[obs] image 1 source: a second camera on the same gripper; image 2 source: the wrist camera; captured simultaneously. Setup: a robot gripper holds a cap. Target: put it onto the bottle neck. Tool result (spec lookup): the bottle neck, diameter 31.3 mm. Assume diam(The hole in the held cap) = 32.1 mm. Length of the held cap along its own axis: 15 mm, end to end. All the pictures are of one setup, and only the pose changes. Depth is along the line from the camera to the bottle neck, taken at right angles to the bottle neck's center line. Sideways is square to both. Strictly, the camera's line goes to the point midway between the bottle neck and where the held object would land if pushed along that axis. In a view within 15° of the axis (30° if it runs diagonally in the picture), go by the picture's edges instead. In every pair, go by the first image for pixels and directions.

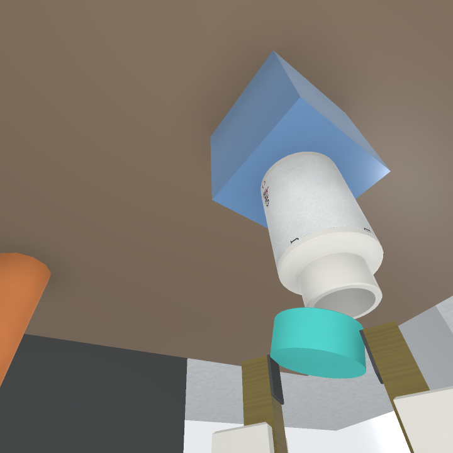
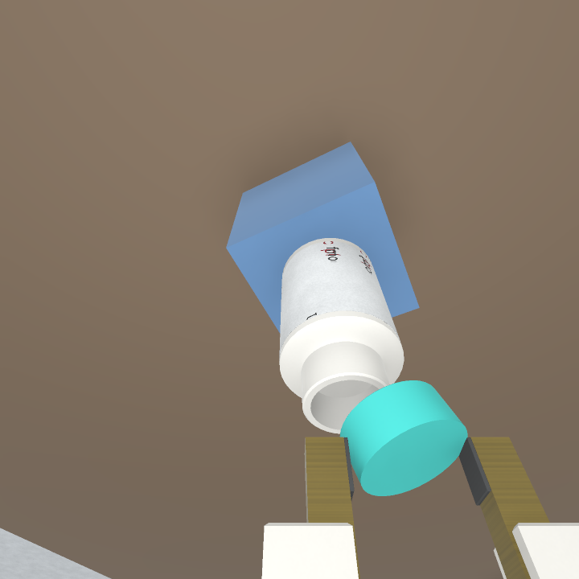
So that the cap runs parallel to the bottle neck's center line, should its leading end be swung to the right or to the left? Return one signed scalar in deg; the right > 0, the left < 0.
-16.9
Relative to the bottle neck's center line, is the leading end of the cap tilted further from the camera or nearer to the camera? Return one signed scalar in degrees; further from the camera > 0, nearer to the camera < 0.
-1.4
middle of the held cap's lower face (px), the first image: (317, 325)
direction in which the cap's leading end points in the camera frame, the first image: [0.21, -0.77, 0.60]

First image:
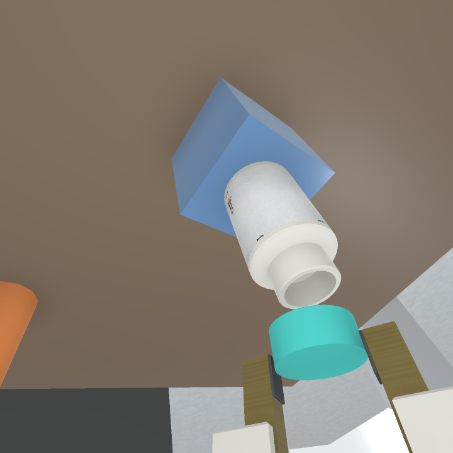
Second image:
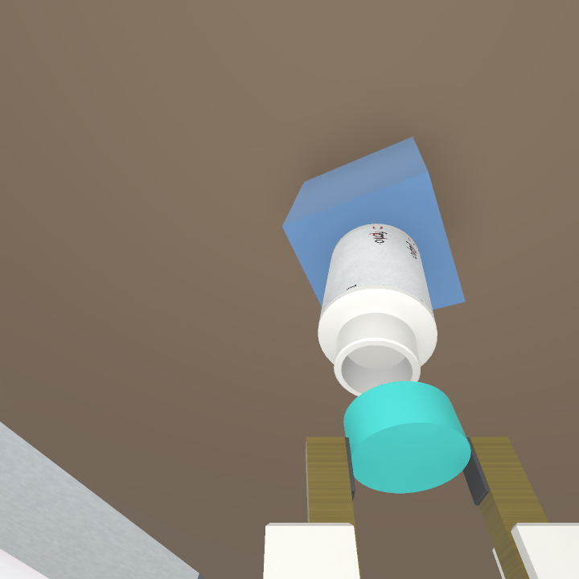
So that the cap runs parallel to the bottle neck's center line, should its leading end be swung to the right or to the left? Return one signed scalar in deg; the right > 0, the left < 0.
-10.3
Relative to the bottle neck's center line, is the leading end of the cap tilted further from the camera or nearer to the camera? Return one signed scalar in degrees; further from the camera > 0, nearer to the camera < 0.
-0.2
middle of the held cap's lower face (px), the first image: (310, 326)
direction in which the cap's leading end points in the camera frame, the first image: [-0.05, -0.70, 0.71]

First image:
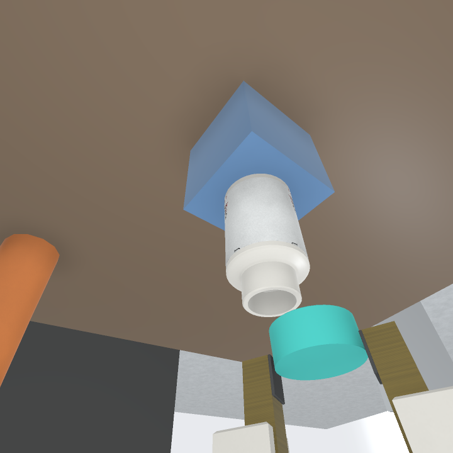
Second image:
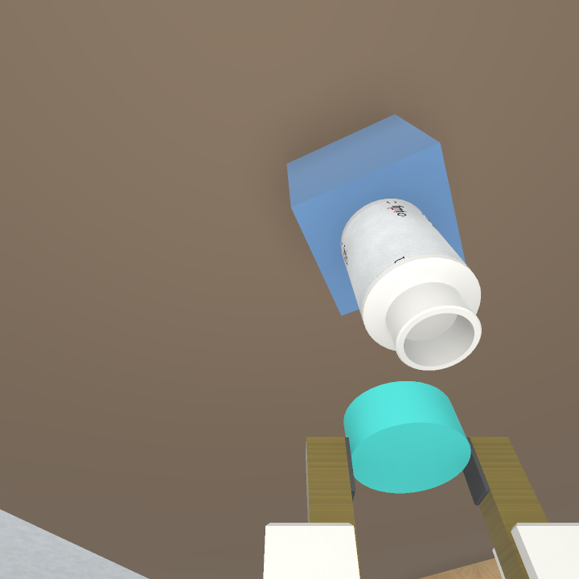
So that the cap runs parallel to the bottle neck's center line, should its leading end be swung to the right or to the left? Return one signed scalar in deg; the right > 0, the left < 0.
1.9
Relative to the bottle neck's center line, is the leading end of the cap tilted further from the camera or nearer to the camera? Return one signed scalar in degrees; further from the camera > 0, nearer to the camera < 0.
0.4
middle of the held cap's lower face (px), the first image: (310, 326)
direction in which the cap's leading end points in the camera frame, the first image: [-0.05, -0.70, 0.71]

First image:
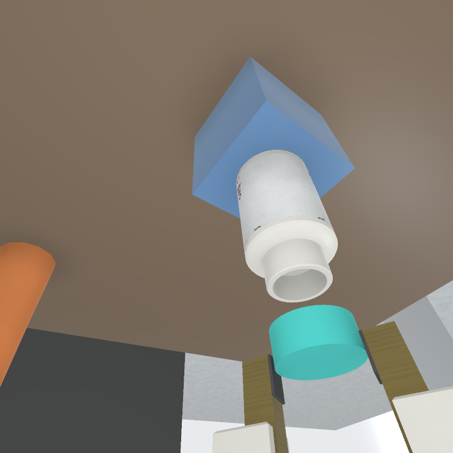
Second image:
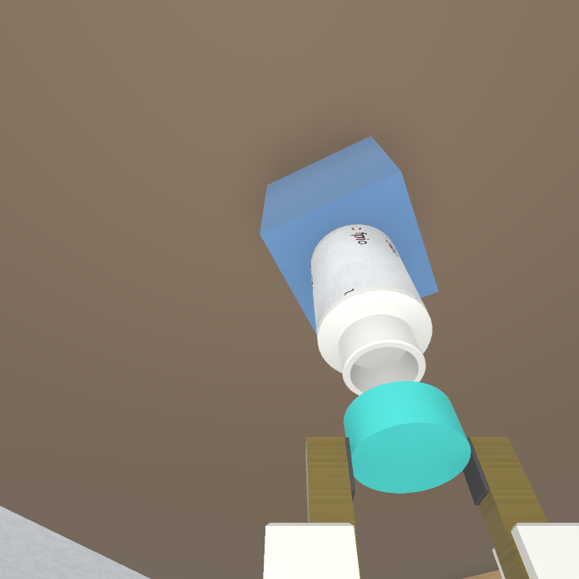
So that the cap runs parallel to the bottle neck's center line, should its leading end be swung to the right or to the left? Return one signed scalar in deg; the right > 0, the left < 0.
0.0
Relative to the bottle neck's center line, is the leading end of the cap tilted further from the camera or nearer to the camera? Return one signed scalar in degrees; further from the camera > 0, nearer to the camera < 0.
0.0
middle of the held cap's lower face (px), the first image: (310, 326)
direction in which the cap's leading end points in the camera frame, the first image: [-0.05, -0.70, 0.71]
